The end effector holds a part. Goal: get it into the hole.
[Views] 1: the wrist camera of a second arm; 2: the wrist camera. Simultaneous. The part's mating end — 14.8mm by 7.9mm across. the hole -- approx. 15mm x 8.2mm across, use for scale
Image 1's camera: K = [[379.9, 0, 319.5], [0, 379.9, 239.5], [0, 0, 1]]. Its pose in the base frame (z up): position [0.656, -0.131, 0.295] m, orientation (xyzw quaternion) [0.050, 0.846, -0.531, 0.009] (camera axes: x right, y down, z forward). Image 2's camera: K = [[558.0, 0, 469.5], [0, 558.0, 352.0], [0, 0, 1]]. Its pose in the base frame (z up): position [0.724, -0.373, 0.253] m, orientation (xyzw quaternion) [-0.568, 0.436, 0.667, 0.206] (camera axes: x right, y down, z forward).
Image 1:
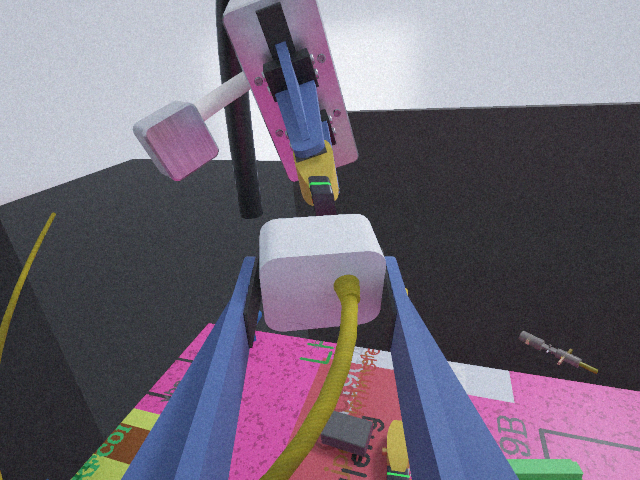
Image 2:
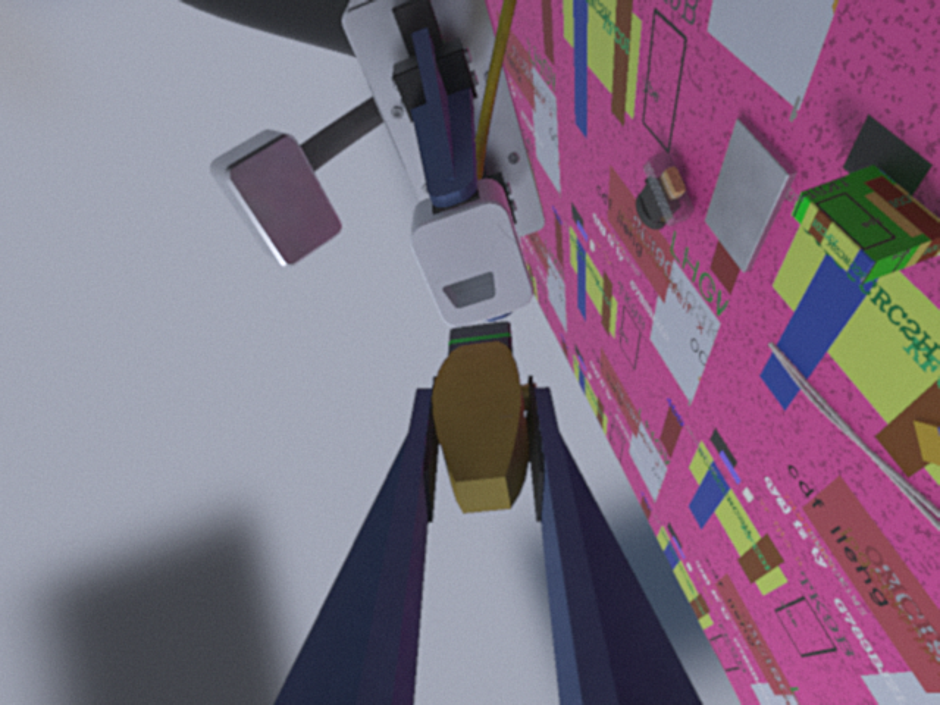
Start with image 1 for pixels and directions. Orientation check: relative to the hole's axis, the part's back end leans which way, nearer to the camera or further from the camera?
nearer

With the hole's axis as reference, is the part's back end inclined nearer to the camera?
yes

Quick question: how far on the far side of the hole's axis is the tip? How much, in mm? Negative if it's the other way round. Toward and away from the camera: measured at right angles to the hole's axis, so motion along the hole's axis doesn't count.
2

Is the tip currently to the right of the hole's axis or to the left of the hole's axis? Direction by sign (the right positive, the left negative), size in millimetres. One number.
0

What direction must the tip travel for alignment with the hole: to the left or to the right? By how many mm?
0 mm

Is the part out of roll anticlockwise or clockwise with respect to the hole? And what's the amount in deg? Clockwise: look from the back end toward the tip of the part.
clockwise, 10 deg
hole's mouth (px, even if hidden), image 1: (335, 243)
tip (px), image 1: (325, 207)
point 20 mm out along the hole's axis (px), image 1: (326, 210)
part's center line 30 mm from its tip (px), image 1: (315, 168)
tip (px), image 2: (481, 337)
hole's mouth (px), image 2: (471, 291)
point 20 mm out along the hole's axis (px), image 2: (474, 329)
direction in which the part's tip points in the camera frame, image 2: [0.01, -0.57, 0.82]
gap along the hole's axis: 25 mm
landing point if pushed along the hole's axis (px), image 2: (477, 289)
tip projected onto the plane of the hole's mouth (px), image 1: (335, 248)
